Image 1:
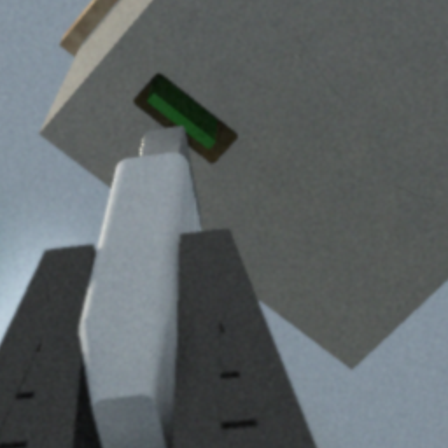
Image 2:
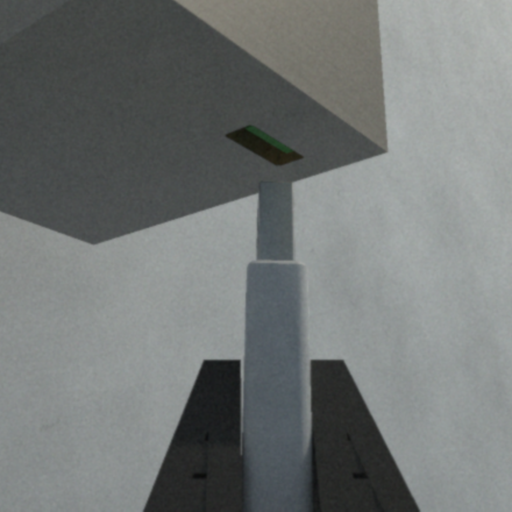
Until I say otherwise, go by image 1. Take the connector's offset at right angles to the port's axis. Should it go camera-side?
Yes.

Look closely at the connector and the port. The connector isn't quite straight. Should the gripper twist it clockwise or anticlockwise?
anticlockwise

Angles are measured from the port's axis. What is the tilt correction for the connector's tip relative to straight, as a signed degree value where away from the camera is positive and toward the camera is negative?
+3°

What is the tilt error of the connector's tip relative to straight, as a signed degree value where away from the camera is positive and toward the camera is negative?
-3°
